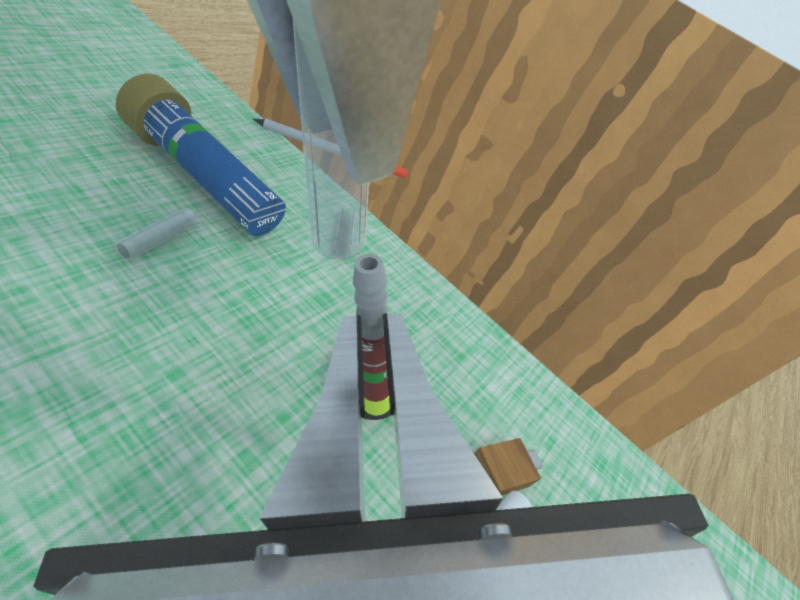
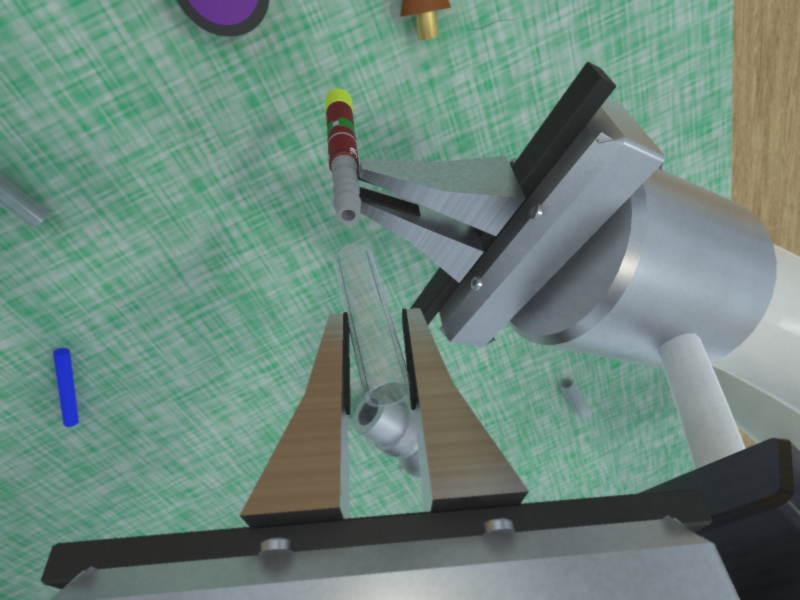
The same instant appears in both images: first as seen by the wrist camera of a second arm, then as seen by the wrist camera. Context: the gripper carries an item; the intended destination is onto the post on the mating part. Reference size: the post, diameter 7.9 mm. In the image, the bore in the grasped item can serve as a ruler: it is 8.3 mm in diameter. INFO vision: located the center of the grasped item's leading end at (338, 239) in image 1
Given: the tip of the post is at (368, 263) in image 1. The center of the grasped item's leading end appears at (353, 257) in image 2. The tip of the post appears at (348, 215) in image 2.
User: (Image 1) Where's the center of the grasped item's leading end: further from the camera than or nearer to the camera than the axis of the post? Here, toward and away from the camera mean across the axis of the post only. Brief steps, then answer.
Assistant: Image 1: leading end at (338, 239), post at (368, 263)
Image 2: leading end at (353, 257), post at (348, 215)
Let g be the gap along the axis, d the offset away from image 1's camera, and s the offset to the right in image 1
s ≈ -5.8 mm
In image 1 it looks 5.1 mm out along the axis: 0.69 g + 0.72 d + 0.03 s = 5.1
In image 2 it looks 11.4 mm out along the axis: 0.64 g - 0.29 d - 0.71 s = 11.4
Solving: g = 10.2 mm, d = -2.5 mm
=> Nearer

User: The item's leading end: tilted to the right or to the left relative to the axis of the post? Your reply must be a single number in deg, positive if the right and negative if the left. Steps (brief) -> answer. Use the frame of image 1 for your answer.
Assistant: Leading end at (338, 239)
20 mm back along its center line: (337, 156)
If it were straight, that would be at (328, 150)
The difference has a component of 9.2 px to the right
At about 6.15 px/mm, that's 9.2 / 6.15 = 1.5 mm
Its tail end leans asin(1.5 / 20) = 4° that way, so its leading end points to the left
=> -4

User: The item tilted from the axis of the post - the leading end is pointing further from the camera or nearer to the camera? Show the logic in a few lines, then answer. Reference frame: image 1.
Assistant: Leading end at (338, 239)
20 mm back along its center line: (337, 156)
If it were straight, that would be at (328, 150)
The difference has a component of 6.4 px nearer to the camera
At about 3.5 px/mm, that's 6.4 / 3.5 = 1.8 mm
Its tail end leans asin(1.8 / 20) = 5° that way, so its leading end points further from the camera
=> Further

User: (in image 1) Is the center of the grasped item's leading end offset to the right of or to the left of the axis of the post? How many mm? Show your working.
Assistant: Leading end at (338, 239), post at (368, 263)
Gap along the axis ≈ 10.3 mm
Pushed straight on, it lands at (343, 274)
Its miss has a component of 26.7 px to the left
Scale that way ≈ 4.64 px/mm
Offset = 26.7 / 4.64 = 5.8 mm
=> Left, 5.8 mm
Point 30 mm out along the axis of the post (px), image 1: (361, 140)
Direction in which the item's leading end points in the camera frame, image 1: [-0.10, 0.57, 0.82]
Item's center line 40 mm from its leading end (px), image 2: (384, 378)
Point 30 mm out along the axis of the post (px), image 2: (355, 297)
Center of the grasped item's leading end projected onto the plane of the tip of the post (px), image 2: (350, 232)

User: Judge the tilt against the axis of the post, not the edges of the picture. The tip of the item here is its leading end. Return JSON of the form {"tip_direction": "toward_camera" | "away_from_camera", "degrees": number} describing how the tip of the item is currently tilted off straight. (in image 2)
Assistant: {"tip_direction": "away_from_camera", "degrees": 2}

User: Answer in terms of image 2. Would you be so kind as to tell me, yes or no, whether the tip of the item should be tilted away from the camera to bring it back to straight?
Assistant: No
